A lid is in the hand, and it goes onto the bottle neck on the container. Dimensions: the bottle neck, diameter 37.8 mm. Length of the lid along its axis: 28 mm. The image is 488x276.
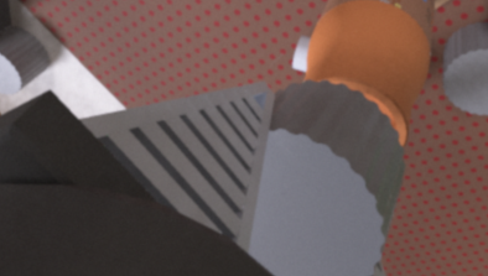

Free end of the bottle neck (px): [348, 127]
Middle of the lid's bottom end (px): [325, 153]
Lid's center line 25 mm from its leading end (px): [290, 211]
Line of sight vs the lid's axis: 36°
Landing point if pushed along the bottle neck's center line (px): [341, 104]

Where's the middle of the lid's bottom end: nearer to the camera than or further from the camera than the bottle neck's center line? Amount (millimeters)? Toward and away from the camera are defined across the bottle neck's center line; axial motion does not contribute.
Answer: Nearer, 8.2 mm

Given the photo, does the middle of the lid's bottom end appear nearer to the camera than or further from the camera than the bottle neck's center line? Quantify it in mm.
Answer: Nearer, 8.2 mm

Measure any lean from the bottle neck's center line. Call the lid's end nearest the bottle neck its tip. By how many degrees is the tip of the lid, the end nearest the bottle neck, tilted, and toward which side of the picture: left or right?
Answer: 8° to the right

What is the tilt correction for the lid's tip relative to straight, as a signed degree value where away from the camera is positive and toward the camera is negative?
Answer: -13°

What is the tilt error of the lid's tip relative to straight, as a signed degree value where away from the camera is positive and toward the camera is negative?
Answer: +13°
